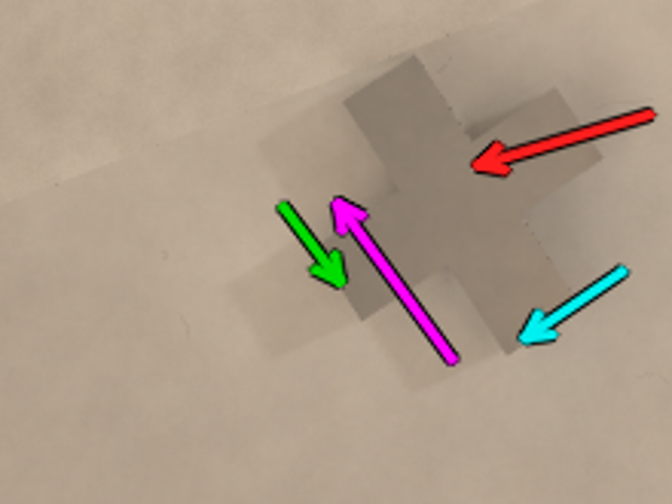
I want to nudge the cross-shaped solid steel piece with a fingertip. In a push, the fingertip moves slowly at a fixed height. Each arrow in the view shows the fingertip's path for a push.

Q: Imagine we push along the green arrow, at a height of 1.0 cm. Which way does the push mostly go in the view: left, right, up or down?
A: down

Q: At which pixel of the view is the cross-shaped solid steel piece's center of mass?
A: (461, 202)

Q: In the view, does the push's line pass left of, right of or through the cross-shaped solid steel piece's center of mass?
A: Left of it

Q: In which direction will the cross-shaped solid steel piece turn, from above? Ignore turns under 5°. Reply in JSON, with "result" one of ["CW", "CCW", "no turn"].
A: {"result": "CCW"}
